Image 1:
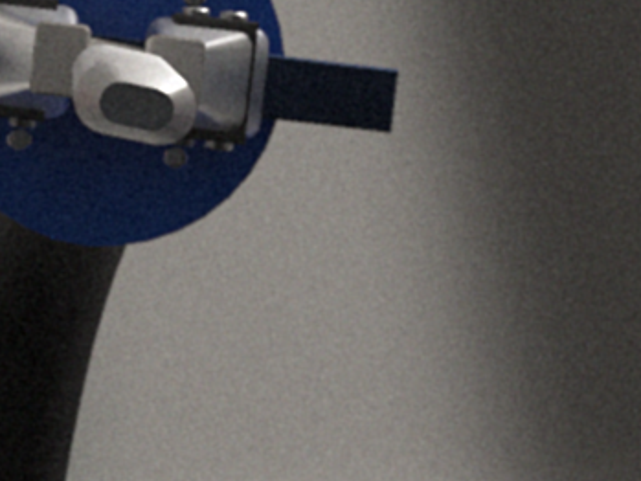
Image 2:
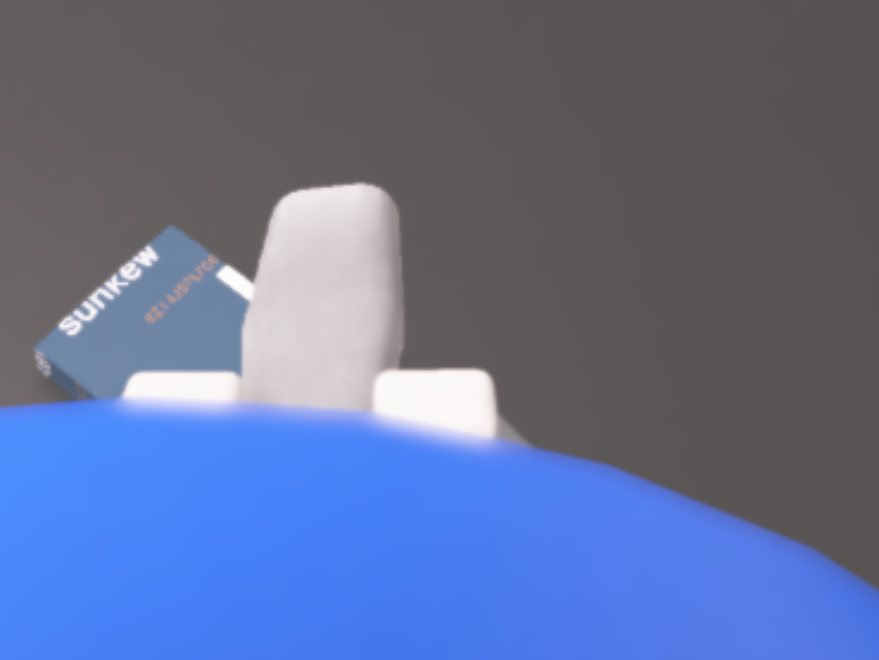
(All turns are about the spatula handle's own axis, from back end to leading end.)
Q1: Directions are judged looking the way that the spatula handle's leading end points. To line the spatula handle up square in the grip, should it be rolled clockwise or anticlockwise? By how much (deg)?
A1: Clockwise, 5°
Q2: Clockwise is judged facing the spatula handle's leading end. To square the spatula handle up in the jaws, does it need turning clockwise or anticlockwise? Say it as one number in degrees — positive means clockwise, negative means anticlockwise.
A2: -5
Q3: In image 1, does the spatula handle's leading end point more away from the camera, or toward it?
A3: Toward
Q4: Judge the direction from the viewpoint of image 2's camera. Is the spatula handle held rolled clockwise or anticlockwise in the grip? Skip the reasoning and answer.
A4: Anticlockwise
